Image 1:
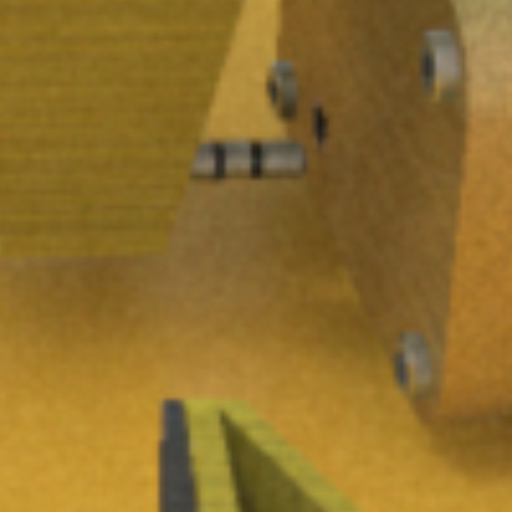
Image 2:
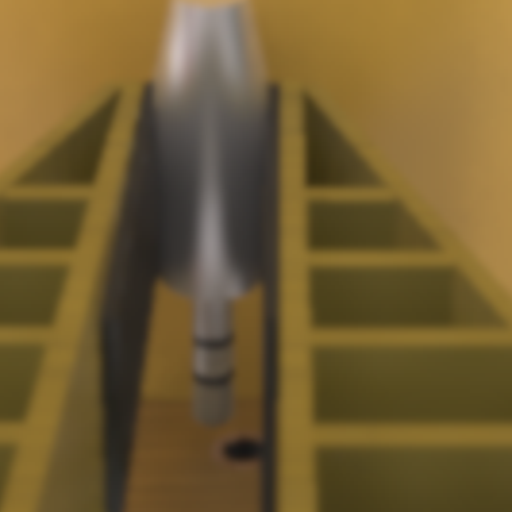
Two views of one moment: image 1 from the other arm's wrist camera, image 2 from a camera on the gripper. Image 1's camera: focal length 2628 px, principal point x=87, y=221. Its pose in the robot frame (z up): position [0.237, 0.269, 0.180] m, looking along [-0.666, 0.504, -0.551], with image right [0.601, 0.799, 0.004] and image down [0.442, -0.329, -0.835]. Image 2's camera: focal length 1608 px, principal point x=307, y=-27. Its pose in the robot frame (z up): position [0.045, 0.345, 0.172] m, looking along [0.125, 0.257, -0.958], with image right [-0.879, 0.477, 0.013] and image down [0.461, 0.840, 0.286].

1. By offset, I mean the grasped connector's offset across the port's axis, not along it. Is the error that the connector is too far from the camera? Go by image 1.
No
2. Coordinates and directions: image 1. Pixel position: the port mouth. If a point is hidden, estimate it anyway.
x=319, y=125
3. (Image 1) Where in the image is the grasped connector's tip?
x=304, y=159
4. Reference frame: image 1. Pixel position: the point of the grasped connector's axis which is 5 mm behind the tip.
x=250, y=160
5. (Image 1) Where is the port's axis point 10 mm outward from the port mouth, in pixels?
x=213, y=135
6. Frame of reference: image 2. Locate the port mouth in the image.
x=244, y=450
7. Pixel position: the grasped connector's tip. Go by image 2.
x=213, y=417
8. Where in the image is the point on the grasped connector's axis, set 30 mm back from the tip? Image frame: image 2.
x=211, y=90
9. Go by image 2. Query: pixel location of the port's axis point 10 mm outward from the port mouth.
x=239, y=343
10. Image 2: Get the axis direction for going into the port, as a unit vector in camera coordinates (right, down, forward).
[0.03, 0.96, 0.29]
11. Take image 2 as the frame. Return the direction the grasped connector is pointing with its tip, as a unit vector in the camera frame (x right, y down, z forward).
[-0.01, 0.94, 0.33]
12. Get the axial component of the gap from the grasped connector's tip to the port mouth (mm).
2.0 mm
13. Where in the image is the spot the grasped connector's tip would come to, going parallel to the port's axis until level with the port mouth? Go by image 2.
x=215, y=439
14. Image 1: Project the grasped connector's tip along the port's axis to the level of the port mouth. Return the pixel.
x=325, y=157
